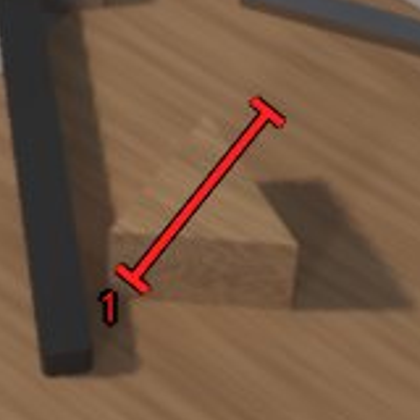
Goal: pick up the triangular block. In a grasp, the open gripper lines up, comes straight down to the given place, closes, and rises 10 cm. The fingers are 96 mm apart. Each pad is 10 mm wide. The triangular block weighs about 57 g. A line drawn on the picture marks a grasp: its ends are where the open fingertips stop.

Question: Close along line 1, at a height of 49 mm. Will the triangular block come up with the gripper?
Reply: No
